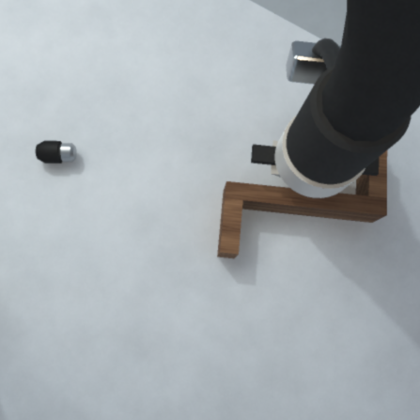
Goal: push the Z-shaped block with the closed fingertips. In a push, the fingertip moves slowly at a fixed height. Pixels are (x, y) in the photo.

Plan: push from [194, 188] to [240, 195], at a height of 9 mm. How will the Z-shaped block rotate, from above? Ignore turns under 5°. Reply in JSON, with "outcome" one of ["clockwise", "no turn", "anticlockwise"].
{"outcome": "no turn"}
